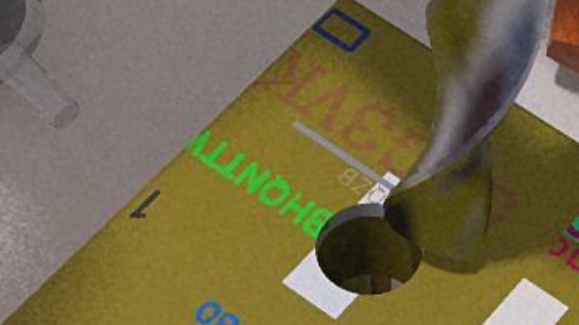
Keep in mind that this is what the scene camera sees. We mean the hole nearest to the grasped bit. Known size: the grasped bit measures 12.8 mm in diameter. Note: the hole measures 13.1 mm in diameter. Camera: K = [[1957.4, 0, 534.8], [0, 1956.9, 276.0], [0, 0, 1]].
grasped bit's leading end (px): (431, 232)
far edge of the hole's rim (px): (369, 203)
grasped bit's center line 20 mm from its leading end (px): (459, 119)
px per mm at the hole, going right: 8.3
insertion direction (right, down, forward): [-0.06, 0.51, 0.86]
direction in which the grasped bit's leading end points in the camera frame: [-0.20, 0.62, 0.76]
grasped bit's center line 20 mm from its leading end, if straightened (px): (433, 136)
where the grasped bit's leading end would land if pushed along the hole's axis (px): (430, 248)
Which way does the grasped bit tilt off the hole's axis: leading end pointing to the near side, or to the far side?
near side
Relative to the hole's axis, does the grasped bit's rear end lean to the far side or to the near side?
far side
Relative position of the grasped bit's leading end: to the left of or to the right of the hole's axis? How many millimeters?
7 mm right
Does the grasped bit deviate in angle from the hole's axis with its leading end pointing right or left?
left
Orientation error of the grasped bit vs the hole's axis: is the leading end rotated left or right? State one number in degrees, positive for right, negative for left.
-9
